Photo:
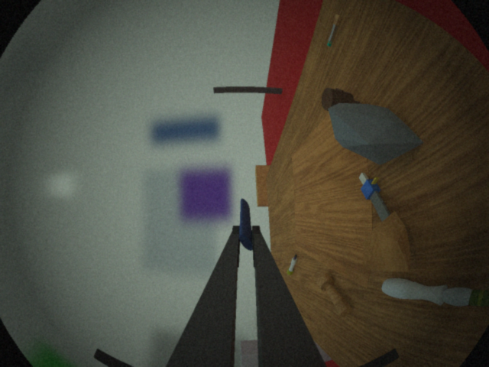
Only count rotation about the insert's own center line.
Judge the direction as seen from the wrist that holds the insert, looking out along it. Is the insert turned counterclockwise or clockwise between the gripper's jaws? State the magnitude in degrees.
Counterclockwise, 30 degrees
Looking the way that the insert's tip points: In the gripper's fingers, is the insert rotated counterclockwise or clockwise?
Counterclockwise
